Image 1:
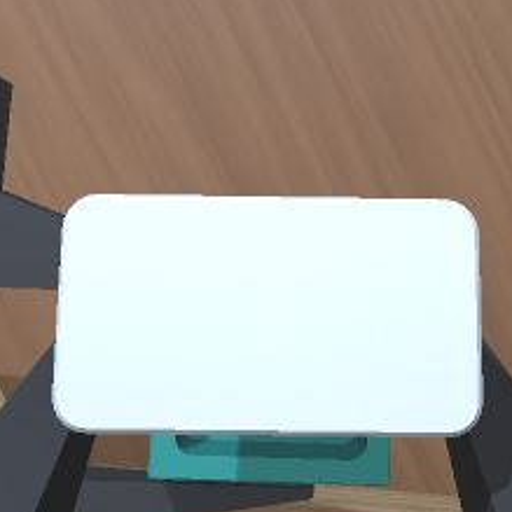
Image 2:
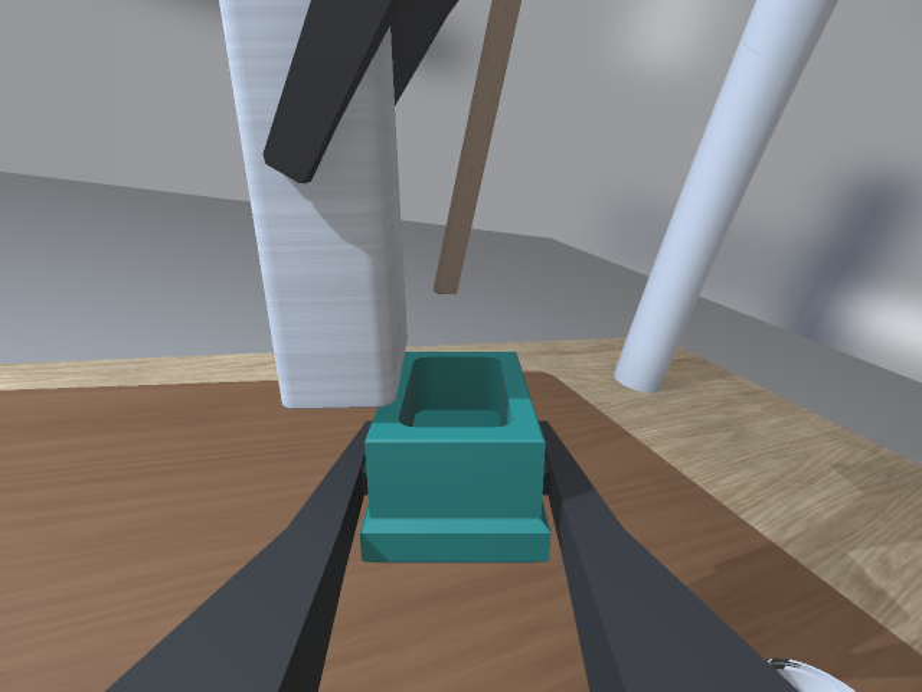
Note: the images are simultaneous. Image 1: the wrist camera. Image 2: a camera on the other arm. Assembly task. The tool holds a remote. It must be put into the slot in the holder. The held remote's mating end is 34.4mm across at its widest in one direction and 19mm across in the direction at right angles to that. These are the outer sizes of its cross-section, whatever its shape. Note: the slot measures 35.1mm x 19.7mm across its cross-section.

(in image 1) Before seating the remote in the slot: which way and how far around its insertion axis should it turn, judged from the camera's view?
clockwise 2°

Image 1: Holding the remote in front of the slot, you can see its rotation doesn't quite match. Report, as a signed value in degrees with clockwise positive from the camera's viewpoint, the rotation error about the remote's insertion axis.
-2 degrees

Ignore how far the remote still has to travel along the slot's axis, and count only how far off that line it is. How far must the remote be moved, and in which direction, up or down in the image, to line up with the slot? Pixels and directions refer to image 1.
20 mm down

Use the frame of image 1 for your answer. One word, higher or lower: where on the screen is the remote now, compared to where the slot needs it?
higher

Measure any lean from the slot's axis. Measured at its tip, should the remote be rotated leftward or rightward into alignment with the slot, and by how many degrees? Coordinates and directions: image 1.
Leftward, 3°

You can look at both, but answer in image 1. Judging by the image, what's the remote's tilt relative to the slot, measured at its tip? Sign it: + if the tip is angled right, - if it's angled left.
3°

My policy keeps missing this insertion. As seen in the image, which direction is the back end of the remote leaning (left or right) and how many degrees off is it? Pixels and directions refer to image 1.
Left, 3 degrees
